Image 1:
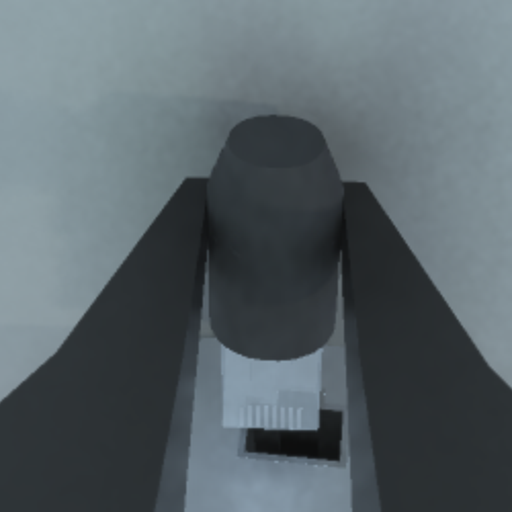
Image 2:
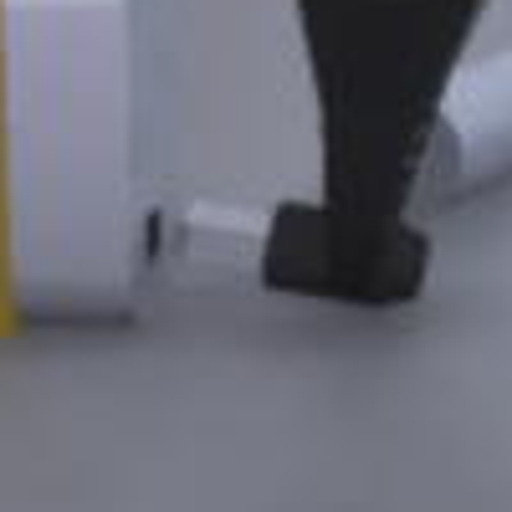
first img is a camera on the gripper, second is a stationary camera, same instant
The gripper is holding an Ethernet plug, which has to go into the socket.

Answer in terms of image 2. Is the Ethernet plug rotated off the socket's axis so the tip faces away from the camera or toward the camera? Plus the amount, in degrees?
0.0 degrees
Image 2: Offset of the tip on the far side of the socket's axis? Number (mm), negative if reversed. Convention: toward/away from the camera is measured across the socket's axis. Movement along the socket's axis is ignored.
2.8
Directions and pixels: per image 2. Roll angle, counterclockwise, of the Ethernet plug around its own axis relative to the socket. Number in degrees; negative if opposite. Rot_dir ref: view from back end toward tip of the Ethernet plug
5.6
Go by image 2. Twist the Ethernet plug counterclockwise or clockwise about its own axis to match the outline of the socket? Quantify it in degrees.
Clockwise, 5.6 degrees
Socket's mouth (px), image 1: [294, 431]
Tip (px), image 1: [270, 408]
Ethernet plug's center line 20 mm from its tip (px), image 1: [273, 285]
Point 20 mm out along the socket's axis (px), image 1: [290, 334]
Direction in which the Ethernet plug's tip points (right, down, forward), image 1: [0.00, 0.88, 0.47]
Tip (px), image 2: [183, 229]
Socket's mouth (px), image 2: [152, 233]
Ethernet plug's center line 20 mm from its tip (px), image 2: [301, 248]
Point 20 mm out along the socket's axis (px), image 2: [272, 232]
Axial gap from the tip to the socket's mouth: 4.6 mm
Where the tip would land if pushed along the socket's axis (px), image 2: [156, 230]
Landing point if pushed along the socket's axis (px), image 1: [271, 429]
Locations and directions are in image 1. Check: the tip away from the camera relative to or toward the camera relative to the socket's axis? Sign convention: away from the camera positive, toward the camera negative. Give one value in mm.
0.4
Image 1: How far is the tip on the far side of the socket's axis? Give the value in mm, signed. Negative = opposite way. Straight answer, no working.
0.4
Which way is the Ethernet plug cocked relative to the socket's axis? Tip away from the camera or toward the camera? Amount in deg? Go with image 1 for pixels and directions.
Toward, 8.9 degrees
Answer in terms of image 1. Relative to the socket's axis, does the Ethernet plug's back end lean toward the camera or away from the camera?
Away
